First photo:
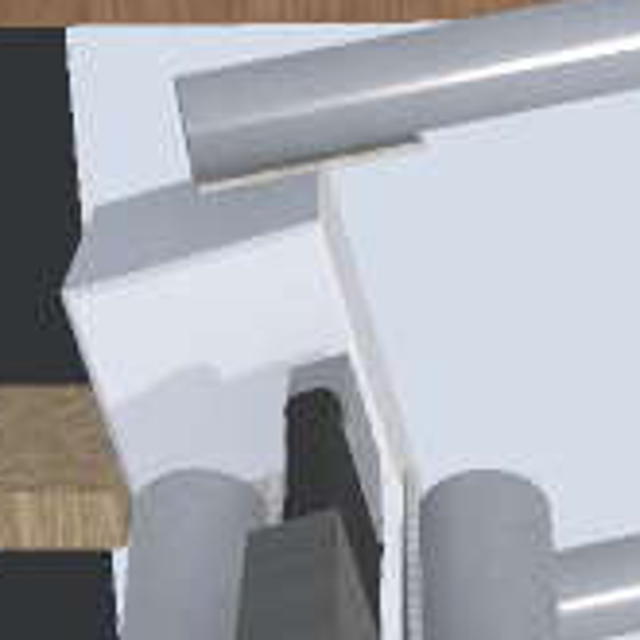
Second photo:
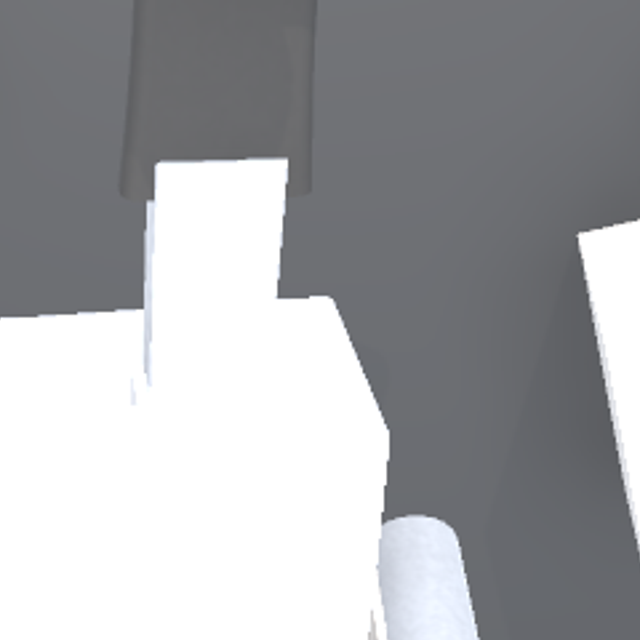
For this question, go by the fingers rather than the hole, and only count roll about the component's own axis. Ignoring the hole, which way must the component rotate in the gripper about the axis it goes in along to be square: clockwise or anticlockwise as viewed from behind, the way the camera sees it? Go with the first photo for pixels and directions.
clockwise
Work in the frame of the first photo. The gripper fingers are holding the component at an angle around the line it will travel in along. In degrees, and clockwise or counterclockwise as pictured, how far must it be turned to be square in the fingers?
17 degrees, clockwise
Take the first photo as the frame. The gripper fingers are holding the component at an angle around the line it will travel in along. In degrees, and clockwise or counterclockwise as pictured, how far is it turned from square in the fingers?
17 degrees, counterclockwise
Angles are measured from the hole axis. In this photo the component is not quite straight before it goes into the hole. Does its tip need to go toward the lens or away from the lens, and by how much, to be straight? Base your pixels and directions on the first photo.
Toward the lens, 2°
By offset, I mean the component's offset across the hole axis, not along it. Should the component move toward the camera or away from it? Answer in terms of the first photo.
away
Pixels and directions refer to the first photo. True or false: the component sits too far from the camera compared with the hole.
False
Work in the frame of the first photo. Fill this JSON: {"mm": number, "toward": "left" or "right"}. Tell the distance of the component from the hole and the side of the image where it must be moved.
{"mm": 3, "toward": "left"}
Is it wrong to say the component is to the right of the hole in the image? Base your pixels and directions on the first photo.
No
